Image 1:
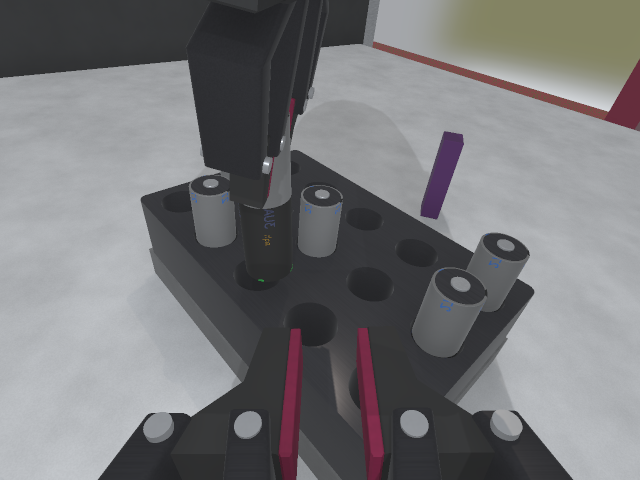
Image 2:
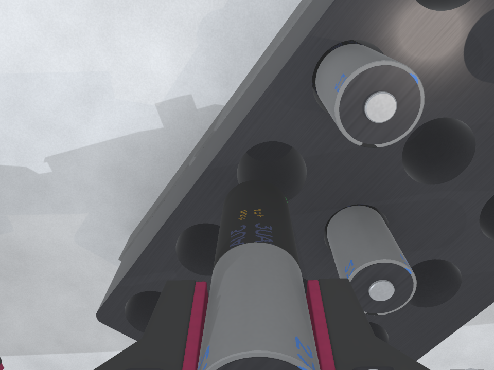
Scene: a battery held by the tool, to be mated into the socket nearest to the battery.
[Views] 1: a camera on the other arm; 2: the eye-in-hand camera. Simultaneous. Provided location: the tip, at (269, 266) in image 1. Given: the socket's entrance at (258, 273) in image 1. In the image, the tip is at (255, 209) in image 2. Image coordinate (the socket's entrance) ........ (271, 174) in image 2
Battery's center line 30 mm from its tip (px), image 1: (265, 211)
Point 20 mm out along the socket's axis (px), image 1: (257, 241)
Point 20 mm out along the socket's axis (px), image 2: (274, 202)
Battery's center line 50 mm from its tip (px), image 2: (257, 316)
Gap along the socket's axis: 11.6 mm
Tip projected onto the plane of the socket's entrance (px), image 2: (255, 193)
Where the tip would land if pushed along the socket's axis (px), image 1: (269, 283)

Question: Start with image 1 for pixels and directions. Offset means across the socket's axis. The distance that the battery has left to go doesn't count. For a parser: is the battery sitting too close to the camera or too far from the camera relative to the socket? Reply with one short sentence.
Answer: It is too close to the camera.

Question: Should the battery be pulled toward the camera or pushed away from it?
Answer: pushed

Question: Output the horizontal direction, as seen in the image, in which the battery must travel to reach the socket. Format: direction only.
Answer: left

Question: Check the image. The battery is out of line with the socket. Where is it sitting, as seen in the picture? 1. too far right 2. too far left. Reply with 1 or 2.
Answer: 1
